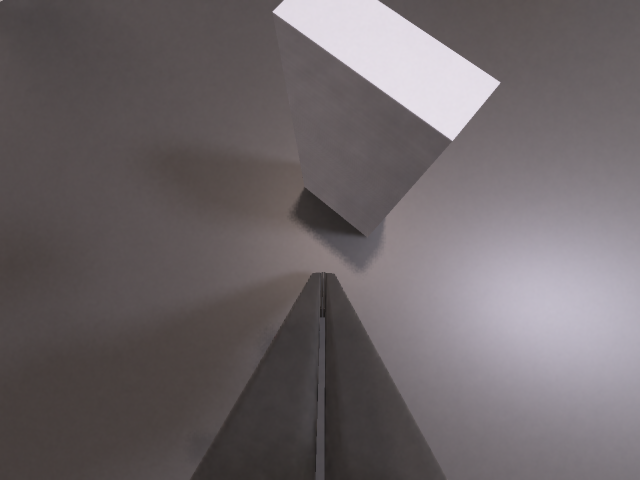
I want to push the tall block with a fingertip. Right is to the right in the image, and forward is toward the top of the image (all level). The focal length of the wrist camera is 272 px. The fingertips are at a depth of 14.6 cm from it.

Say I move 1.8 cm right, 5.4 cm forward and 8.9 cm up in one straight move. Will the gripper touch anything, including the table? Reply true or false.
true

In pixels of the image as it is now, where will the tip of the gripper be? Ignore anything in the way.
[393, 40]

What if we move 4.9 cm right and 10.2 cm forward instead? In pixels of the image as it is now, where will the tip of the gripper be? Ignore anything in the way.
[404, 104]
